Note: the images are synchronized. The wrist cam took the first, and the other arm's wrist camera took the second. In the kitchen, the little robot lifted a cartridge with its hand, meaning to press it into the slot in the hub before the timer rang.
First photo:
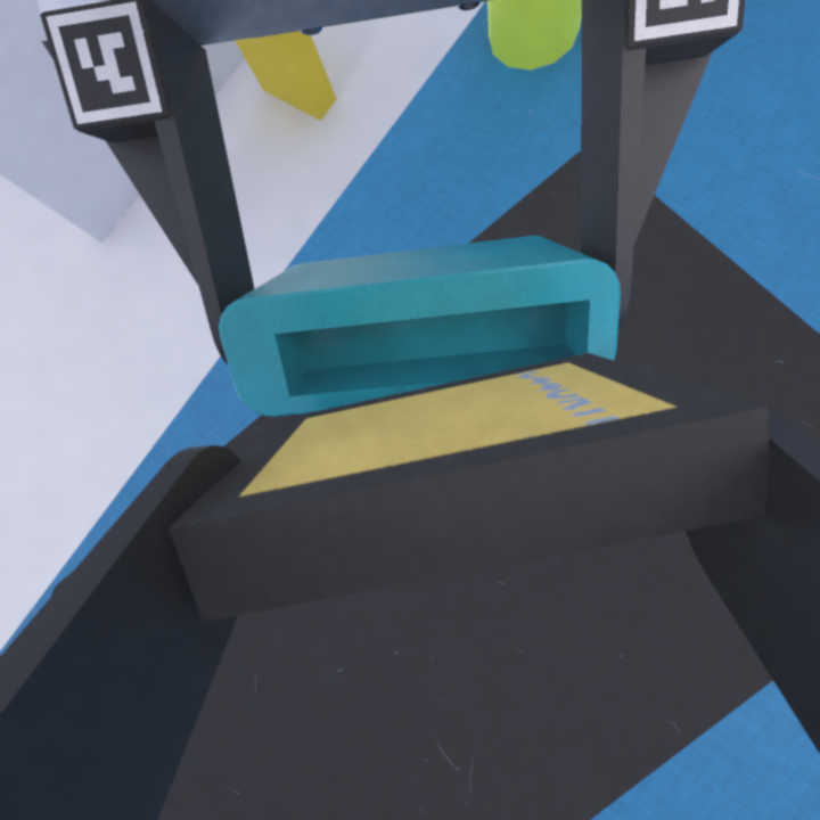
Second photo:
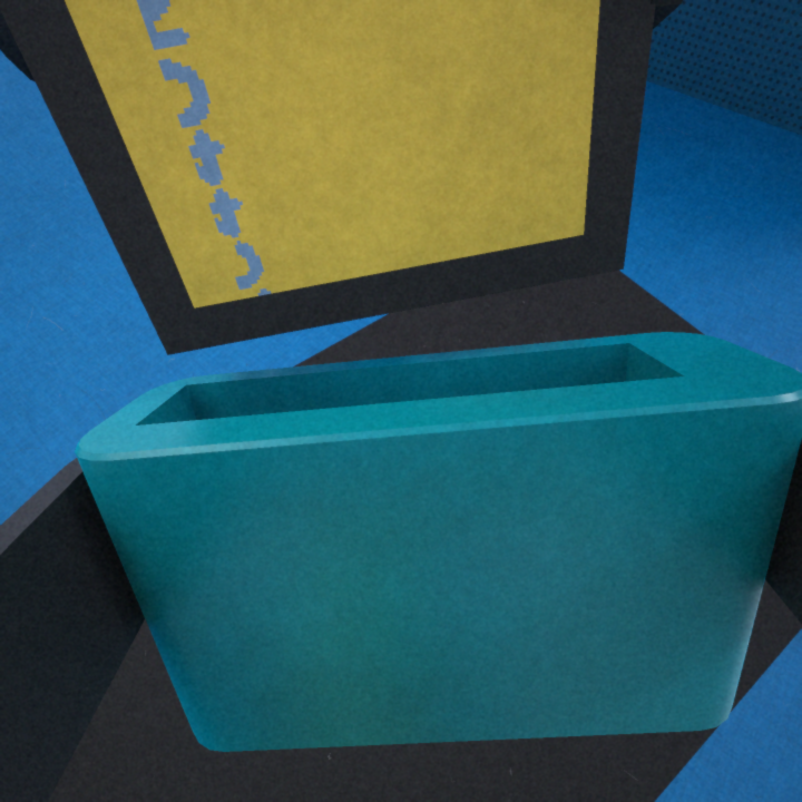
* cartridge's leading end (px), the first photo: [439, 413]
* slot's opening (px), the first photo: [431, 350]
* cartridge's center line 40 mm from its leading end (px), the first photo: [463, 507]
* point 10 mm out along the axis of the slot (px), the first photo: [432, 369]
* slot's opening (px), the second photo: [400, 381]
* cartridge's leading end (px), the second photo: [391, 296]
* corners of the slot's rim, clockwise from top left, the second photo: [134, 425], [186, 385], [629, 343], [684, 376]
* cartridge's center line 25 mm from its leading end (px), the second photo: [351, 56]
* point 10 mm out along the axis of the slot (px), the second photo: [391, 294]
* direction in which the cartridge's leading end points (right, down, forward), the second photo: [0.15, 0.81, 0.56]
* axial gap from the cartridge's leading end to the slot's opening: 8.2 mm
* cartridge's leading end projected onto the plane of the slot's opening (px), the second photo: [398, 358]
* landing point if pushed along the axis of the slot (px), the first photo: [438, 396]

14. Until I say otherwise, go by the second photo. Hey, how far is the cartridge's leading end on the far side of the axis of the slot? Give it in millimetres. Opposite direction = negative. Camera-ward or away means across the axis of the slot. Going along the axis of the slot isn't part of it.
9.3

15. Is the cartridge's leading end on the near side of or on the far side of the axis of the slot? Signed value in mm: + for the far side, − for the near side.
9.3

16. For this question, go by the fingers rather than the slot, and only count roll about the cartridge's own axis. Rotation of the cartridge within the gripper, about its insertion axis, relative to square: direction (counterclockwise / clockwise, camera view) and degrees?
counterclockwise, 6°

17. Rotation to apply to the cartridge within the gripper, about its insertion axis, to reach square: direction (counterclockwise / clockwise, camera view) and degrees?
clockwise, 6°

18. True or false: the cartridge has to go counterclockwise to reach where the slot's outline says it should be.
False.

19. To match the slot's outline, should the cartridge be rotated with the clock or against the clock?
with

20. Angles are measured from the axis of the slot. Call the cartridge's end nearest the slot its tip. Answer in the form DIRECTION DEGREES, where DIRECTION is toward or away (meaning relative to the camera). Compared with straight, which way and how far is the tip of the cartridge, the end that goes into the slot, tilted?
away 11

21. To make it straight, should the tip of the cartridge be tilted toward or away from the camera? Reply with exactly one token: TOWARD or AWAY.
TOWARD

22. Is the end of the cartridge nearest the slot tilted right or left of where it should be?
right

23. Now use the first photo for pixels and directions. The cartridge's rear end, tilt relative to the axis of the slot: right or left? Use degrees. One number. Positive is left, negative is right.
-2

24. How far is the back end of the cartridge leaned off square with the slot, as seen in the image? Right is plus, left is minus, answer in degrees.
2°
